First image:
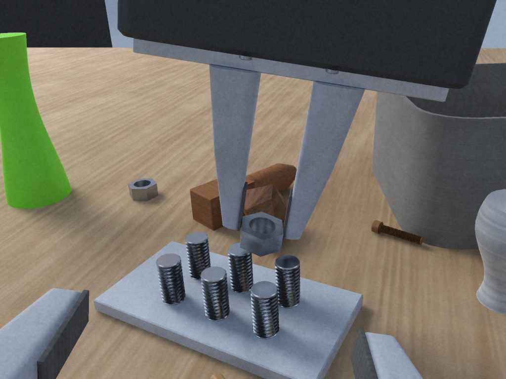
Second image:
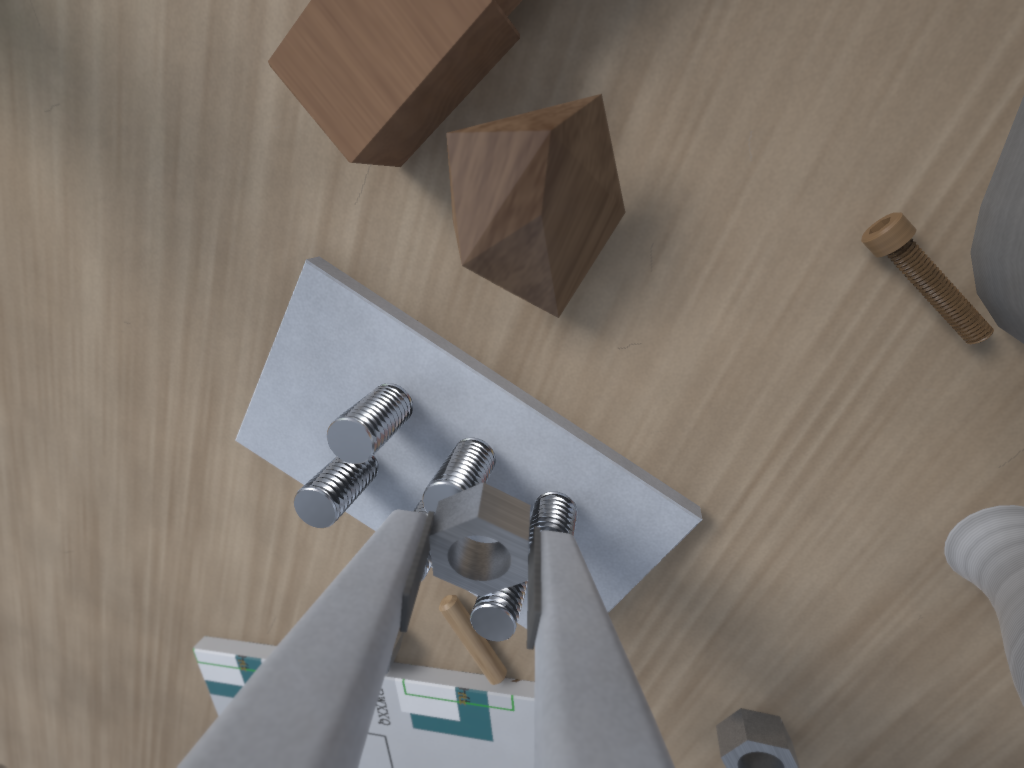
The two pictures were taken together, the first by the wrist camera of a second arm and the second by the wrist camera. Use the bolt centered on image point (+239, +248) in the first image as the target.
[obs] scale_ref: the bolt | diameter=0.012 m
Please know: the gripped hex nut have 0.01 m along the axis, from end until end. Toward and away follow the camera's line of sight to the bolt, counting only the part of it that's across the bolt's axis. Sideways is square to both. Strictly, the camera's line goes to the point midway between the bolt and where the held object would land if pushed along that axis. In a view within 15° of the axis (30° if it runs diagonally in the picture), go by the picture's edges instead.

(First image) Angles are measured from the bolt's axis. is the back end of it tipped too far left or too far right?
right
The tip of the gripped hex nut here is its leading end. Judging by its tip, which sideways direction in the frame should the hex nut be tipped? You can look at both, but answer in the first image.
Right
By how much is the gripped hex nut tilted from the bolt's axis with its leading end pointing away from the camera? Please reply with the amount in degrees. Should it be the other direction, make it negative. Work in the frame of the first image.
+8
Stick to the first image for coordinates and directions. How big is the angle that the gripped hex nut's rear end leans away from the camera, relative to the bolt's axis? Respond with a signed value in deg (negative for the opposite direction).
-8
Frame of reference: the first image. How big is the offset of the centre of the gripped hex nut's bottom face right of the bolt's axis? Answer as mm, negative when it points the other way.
+10.0
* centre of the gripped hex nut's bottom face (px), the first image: (259, 242)
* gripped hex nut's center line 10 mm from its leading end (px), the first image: (262, 225)
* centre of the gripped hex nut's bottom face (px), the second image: (485, 521)
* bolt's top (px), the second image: (446, 504)
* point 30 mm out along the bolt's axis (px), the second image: (386, 604)
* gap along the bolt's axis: 3.4 mm
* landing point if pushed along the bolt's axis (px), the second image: (489, 512)
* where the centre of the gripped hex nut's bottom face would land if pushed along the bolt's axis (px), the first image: (260, 248)
